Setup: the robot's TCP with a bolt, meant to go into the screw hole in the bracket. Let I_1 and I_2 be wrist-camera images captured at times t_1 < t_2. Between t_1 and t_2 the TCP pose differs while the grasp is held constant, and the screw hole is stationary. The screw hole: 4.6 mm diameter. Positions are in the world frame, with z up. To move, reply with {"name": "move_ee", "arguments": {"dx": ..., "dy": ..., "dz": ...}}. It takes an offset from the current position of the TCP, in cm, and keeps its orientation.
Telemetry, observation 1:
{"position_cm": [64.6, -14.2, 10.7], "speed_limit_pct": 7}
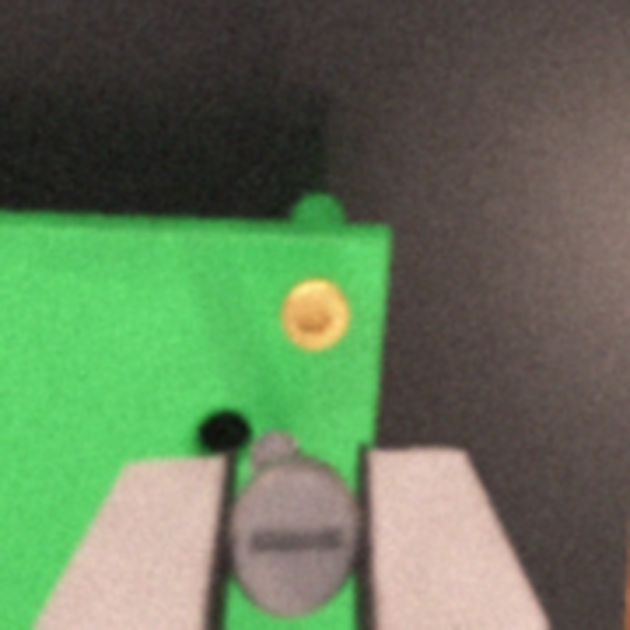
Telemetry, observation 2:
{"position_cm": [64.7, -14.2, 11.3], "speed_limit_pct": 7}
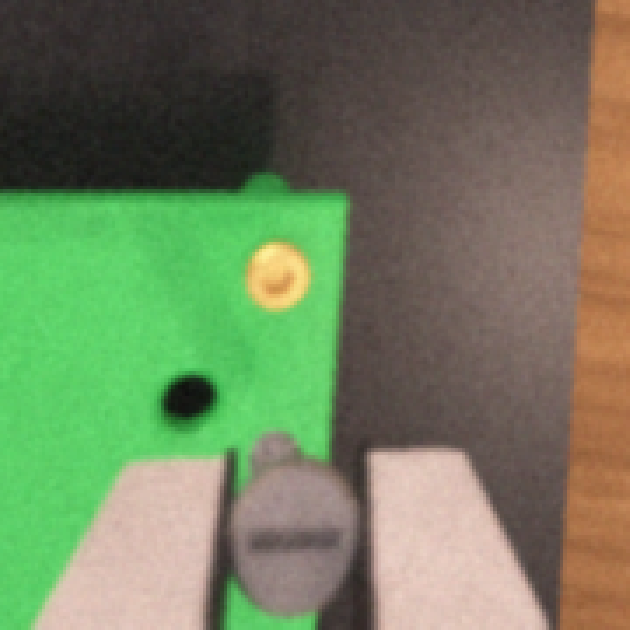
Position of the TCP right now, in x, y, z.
[64.7, -14.2, 11.3]

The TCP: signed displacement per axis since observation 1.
[0.1, 0.0, 0.6]

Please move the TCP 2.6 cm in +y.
{"name": "move_ee", "arguments": {"dx": 0.0, "dy": 2.6, "dz": 0.0}}
